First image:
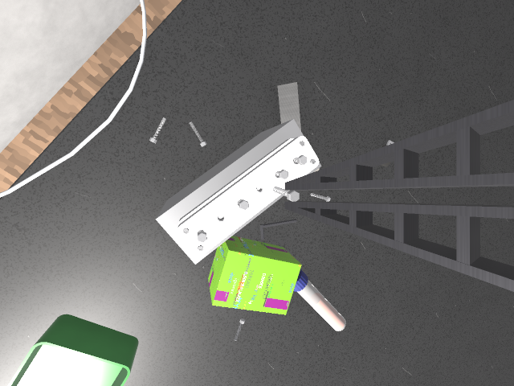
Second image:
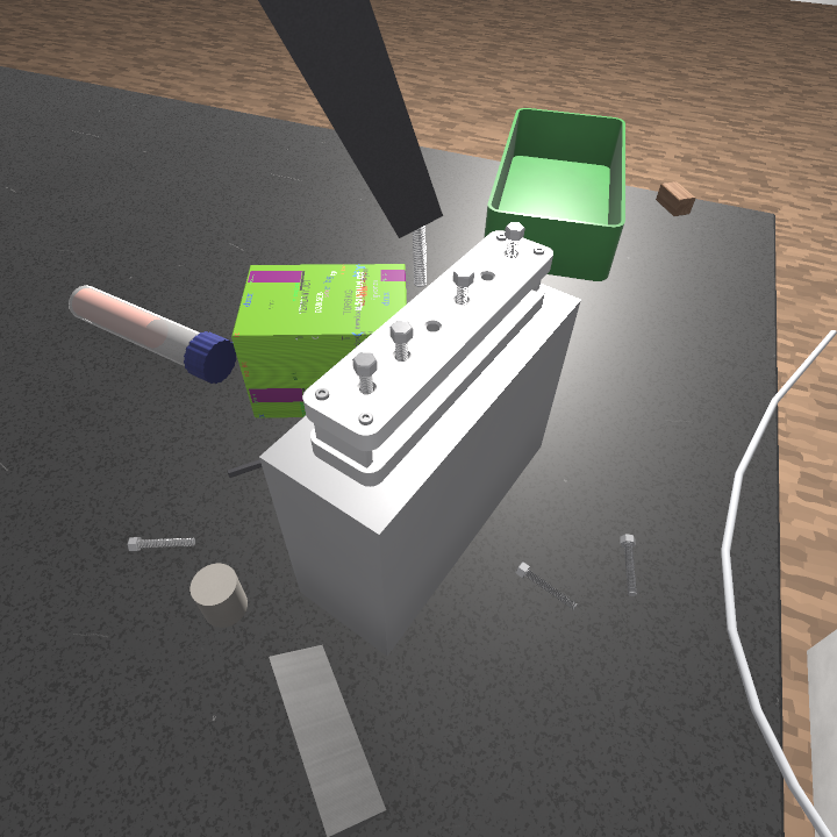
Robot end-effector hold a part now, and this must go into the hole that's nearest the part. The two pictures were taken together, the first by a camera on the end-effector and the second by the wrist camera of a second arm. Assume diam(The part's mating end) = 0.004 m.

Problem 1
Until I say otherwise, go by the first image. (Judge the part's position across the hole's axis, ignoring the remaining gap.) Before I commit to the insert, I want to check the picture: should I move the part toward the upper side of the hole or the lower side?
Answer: Move it toward the lower side in the picture.
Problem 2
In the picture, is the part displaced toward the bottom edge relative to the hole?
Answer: No
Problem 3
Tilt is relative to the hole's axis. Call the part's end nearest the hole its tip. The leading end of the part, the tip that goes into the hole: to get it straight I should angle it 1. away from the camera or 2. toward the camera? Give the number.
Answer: 1
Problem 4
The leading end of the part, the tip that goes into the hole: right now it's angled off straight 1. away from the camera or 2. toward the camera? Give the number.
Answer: 2
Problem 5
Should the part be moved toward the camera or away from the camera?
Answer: toward the camera
